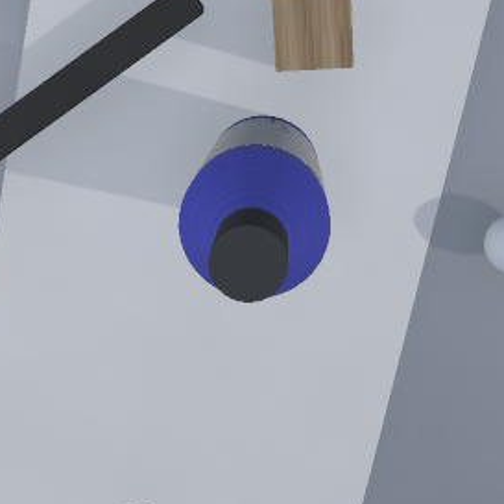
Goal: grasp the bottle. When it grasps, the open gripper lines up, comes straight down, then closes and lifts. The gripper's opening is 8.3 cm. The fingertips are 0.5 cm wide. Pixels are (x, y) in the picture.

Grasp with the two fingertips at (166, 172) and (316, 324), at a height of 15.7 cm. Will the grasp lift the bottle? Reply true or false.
true
